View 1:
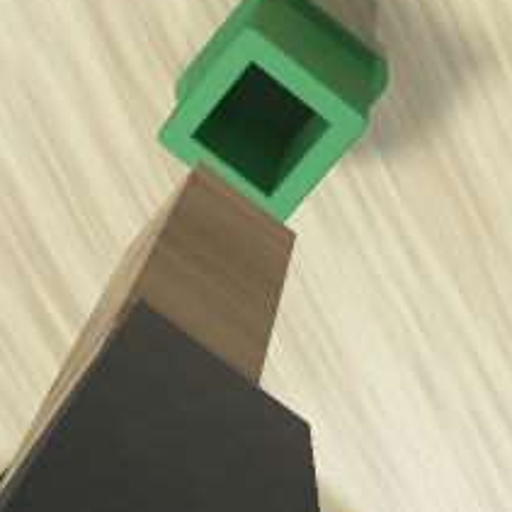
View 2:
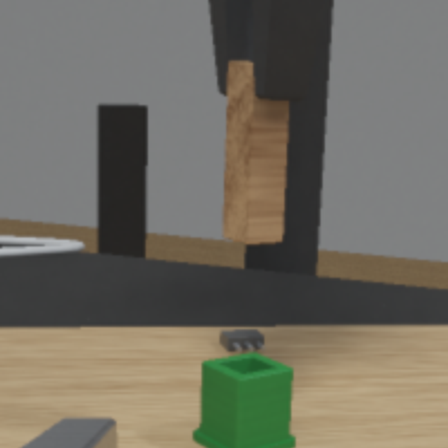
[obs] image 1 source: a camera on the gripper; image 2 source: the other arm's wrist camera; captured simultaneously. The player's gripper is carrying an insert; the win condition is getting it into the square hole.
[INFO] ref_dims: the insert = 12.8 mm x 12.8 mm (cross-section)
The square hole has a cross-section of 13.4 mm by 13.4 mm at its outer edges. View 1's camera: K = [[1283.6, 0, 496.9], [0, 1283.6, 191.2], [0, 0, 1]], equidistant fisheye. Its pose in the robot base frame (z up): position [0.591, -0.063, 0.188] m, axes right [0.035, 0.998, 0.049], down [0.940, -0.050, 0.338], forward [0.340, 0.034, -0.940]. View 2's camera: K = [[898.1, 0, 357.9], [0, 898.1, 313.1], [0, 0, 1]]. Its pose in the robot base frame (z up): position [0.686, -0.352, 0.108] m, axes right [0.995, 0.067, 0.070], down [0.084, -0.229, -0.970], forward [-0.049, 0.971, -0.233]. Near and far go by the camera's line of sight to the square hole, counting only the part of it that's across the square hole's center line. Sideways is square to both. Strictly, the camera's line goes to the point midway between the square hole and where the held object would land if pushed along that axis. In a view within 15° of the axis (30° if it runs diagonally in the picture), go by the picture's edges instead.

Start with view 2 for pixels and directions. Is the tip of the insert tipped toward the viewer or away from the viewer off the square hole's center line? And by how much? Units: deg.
0 deg

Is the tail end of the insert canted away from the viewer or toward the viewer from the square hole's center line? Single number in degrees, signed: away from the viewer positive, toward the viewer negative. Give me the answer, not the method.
0
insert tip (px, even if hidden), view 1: [212, 239]
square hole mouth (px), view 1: [260, 130]
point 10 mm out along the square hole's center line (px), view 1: [250, 154]
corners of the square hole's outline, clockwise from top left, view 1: [252, 61], [331, 124], [269, 197], [191, 136]
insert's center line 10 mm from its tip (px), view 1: [196, 277]
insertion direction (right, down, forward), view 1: [-0.05, -0.34, 0.94]
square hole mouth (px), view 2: [247, 364]
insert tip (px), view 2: [252, 240]
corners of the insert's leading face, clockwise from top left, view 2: [224, 237], [256, 235], [280, 242], [247, 244]
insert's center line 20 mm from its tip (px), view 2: [255, 172]
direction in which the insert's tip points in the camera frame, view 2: [-0.07, 0.97, 0.23]
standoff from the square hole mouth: 39.1 mm
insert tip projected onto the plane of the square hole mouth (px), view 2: [246, 364]
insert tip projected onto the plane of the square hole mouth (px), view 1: [258, 129]
